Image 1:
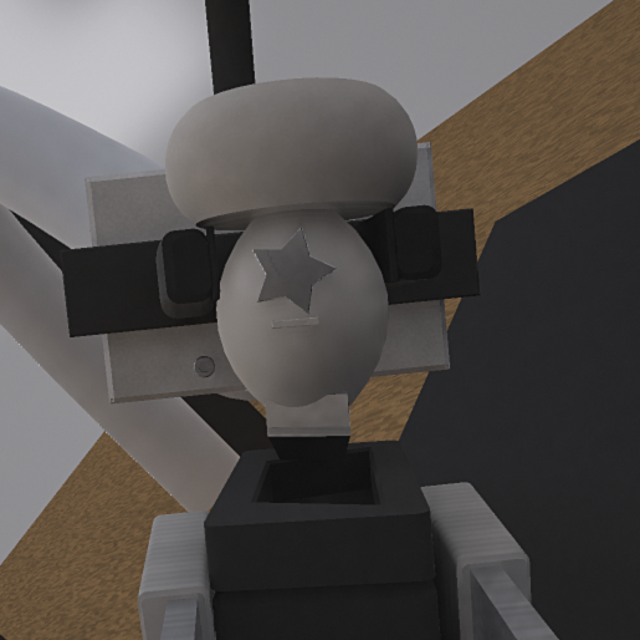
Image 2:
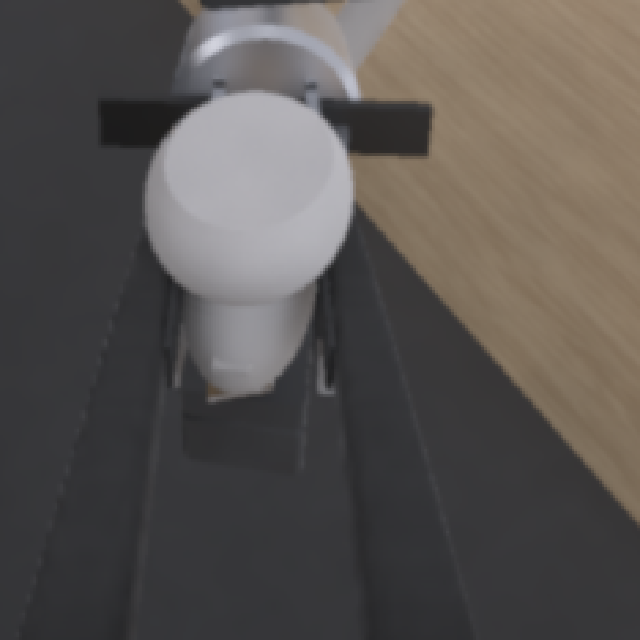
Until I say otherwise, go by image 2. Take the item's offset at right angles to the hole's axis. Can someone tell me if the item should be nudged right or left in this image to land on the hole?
It should be nudged right.
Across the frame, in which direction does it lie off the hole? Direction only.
left
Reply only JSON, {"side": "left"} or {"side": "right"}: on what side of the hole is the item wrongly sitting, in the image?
{"side": "left"}
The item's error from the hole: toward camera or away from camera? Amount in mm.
Toward camera, 12.9 mm.
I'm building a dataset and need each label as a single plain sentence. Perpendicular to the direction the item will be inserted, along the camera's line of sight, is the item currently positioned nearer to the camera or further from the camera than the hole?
It is positioned nearer to the camera.
